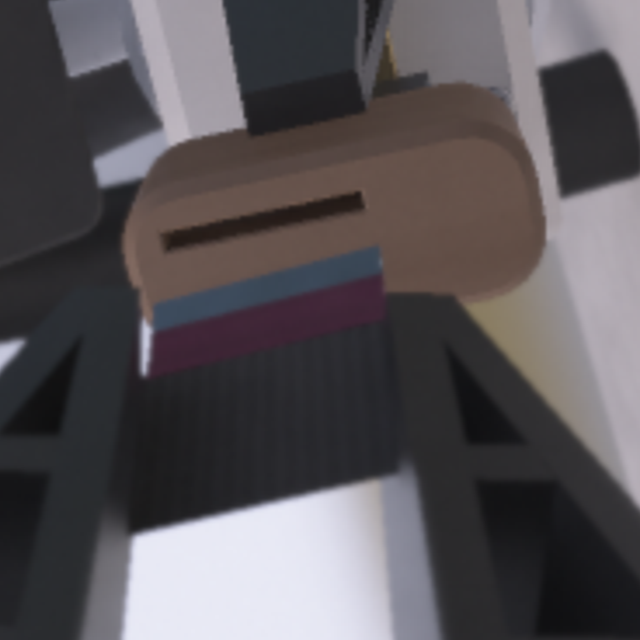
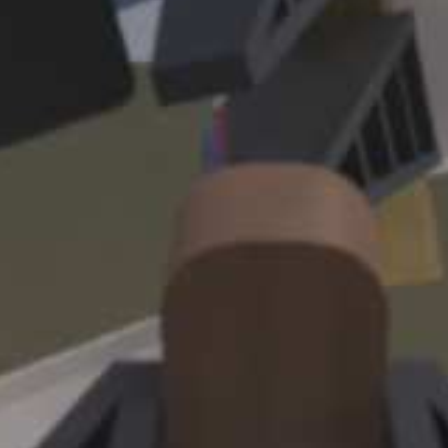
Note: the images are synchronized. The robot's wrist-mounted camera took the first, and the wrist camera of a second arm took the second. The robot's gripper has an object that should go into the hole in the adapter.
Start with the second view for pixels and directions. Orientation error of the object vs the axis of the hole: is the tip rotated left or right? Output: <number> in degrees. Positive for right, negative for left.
-10

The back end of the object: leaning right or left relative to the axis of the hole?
right

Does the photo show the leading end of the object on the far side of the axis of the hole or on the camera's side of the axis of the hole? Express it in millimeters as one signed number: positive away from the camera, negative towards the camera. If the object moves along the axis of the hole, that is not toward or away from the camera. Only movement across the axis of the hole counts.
2.7

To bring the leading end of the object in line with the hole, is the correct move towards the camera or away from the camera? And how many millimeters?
towards, 2.7 mm

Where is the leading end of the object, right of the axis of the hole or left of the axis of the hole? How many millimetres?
left, 3.6 mm

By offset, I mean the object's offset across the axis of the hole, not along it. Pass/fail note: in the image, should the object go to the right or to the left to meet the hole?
To the right

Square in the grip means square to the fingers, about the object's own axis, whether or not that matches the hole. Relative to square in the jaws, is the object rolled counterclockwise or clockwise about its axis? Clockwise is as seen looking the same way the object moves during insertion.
counterclockwise

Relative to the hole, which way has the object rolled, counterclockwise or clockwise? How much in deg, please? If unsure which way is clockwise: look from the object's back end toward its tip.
counterclockwise, 3°
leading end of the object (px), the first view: (266, 276)
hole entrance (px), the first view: (262, 221)
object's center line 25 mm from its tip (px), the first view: (264, 489)
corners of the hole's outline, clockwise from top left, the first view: (161, 234), (361, 191), (365, 209), (165, 251)
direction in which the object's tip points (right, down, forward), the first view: [0.02, -0.52, 0.85]
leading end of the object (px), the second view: (203, 206)
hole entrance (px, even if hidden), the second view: (232, 300)
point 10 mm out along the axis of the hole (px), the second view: (235, 251)
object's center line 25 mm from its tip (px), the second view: (248, 125)
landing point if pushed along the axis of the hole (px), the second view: (190, 324)
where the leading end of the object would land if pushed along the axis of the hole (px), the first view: (278, 176)

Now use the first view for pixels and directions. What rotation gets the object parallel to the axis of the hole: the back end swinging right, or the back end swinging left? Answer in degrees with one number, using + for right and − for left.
-4

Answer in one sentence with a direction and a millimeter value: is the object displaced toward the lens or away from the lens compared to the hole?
It is displaced 4.4 mm toward the lens.
